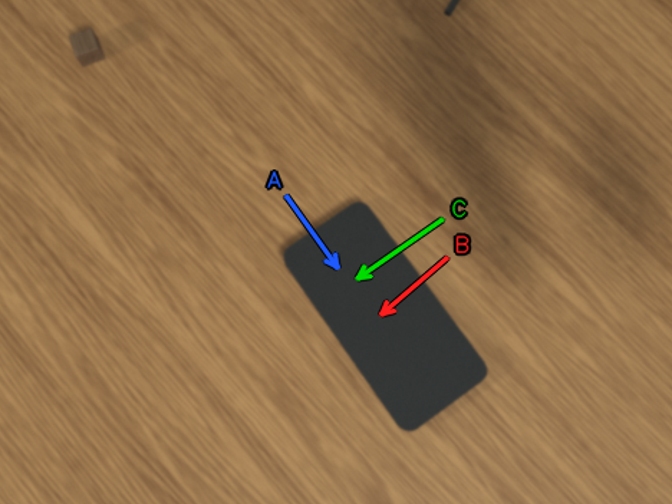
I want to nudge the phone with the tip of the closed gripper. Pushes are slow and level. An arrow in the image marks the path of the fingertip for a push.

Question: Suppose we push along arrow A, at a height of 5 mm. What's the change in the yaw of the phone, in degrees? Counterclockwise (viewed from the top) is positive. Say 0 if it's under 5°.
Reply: 0
